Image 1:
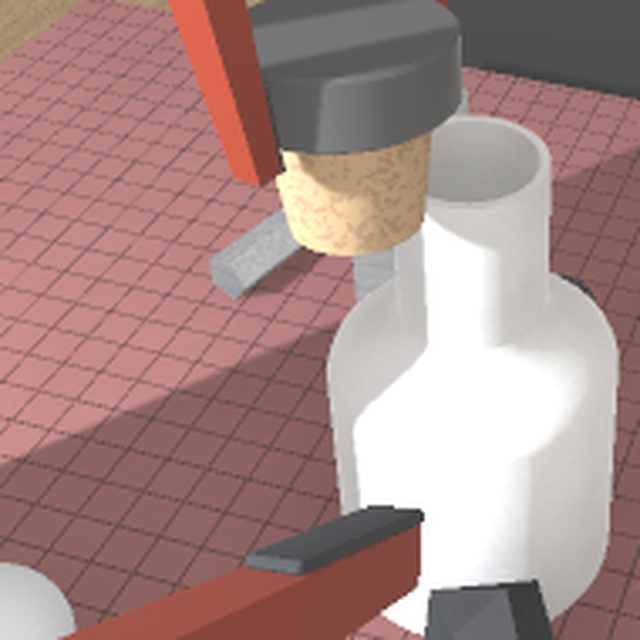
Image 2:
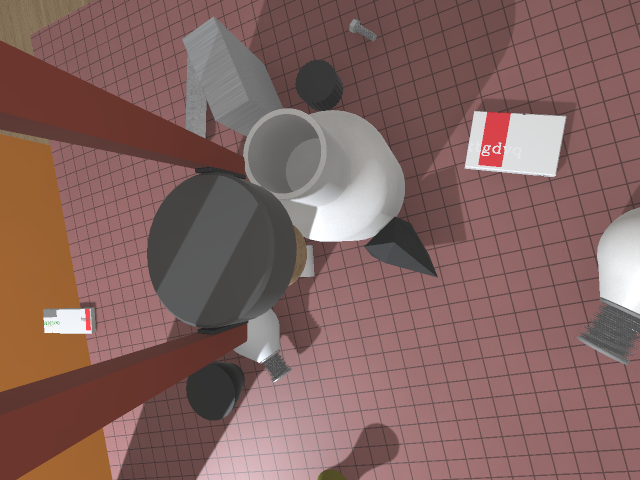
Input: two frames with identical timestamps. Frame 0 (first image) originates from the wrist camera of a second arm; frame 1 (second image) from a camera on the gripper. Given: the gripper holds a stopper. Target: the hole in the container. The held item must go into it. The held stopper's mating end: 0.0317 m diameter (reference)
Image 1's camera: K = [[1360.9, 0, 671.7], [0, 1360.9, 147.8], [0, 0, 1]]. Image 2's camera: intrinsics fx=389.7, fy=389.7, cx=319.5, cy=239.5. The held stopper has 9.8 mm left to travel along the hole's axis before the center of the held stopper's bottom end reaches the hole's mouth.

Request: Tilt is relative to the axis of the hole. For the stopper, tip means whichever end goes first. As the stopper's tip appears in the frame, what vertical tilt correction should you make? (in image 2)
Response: Tip tilted up

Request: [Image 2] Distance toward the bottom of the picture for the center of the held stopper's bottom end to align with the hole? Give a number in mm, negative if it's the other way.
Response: -39.0

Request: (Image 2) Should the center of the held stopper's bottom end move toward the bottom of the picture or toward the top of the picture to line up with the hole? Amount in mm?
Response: Up, 39.0 mm

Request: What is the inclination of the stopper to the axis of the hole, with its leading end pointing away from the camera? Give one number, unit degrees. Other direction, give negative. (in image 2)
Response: -6

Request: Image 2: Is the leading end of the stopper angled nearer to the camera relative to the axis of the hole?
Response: Yes

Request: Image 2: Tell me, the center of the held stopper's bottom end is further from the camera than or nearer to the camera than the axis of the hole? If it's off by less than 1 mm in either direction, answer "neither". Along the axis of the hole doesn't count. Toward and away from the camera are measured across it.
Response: Nearer

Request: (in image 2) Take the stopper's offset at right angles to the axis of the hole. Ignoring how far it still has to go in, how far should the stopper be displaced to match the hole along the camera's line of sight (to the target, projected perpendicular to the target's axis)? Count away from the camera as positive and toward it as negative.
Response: +9.4 mm
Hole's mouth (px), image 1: (469, 160)
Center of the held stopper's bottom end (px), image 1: (358, 219)
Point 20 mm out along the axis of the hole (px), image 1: (468, 85)
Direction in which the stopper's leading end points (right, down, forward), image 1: [-0.03, 0.88, 0.48]
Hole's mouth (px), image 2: (283, 153)
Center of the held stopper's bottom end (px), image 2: (275, 254)
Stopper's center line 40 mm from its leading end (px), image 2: (207, 249)
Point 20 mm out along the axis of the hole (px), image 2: (261, 142)
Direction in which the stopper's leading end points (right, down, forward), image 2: [0.38, 0.07, 0.92]
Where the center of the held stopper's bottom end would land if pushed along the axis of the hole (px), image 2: (285, 253)
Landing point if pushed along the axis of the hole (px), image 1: (361, 257)

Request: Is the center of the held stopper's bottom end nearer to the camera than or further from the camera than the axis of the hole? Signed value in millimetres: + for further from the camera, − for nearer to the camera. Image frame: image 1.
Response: -32.2

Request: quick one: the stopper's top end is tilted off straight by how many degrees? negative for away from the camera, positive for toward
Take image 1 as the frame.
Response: -6°
